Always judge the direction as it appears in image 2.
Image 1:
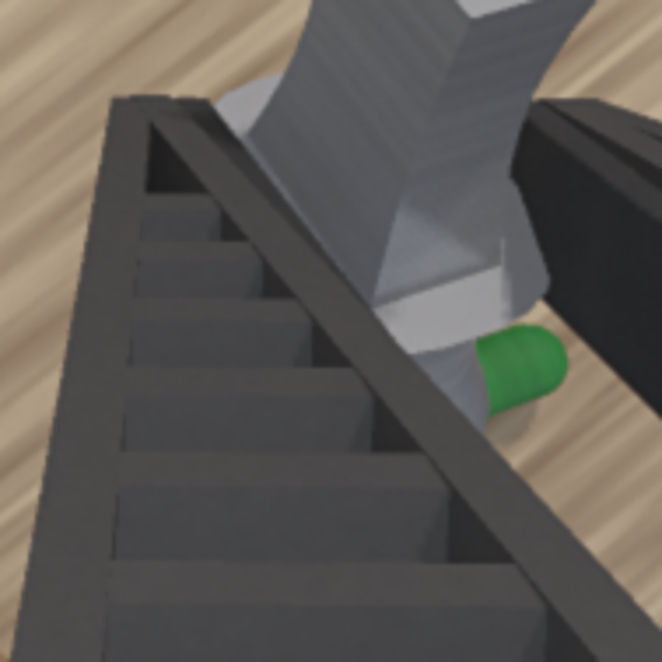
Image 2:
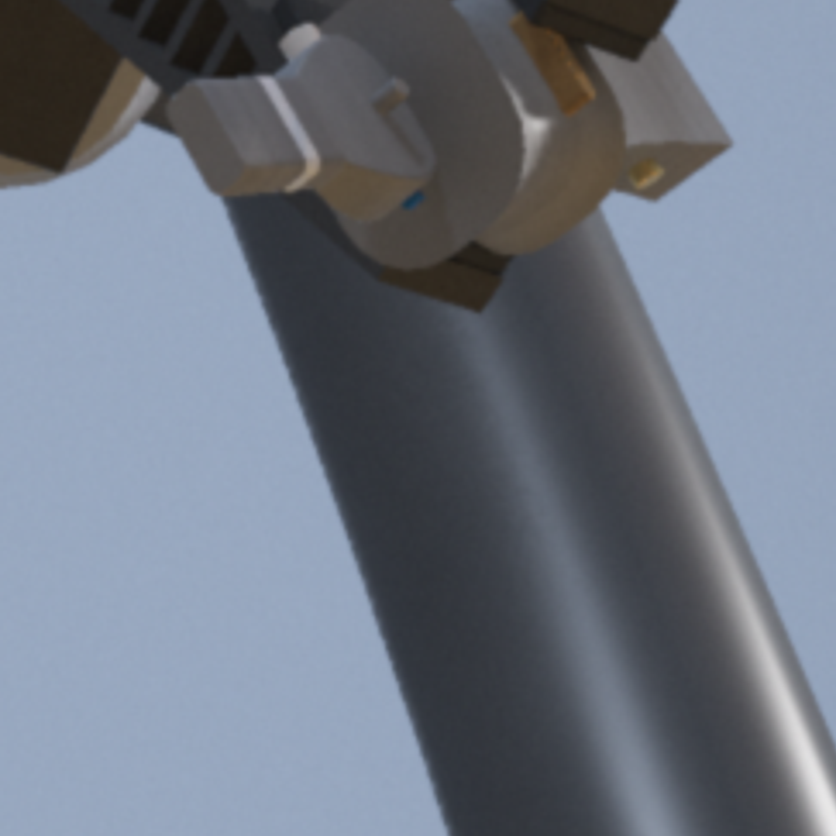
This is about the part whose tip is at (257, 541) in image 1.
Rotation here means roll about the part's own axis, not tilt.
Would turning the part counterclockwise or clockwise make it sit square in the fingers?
counterclockwise

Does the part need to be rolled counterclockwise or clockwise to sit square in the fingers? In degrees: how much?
counterclockwise, 21°
